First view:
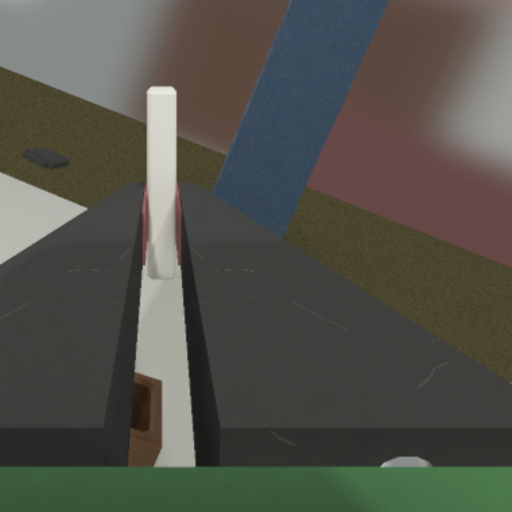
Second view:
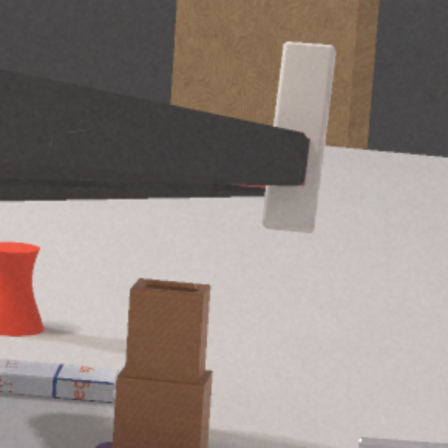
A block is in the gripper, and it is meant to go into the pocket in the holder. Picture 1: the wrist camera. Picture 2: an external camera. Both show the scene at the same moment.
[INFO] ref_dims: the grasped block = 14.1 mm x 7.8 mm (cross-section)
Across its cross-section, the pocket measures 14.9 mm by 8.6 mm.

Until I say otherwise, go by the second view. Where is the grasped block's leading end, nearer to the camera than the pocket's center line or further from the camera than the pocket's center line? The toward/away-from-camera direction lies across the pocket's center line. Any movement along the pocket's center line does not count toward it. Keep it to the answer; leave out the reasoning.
nearer
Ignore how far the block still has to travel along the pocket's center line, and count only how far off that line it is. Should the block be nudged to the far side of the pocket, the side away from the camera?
Yes
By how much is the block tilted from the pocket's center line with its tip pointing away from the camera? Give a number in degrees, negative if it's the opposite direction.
-20
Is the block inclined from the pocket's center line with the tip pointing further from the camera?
no
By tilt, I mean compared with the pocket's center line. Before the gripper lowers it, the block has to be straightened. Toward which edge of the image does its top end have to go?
Left
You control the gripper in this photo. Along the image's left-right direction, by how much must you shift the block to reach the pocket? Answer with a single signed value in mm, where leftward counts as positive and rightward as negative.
+31.0 mm
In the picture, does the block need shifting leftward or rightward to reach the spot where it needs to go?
It needs shifting leftward.
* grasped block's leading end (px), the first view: (161, 269)
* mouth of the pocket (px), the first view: (134, 400)
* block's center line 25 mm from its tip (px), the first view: (161, 185)
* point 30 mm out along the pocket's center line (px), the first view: (179, 290)
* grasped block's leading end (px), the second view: (287, 229)
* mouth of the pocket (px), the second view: (170, 286)
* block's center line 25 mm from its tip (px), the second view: (298, 140)
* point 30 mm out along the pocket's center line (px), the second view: (177, 180)
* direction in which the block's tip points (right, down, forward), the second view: [-0.15, 0.98, -0.13]
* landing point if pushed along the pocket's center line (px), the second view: (282, 296)
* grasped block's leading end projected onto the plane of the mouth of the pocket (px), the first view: (139, 324)
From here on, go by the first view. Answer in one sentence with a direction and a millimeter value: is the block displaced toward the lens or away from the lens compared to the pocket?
It is displaced 30.5 mm away from the lens.
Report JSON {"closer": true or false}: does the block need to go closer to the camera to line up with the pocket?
{"closer": true}
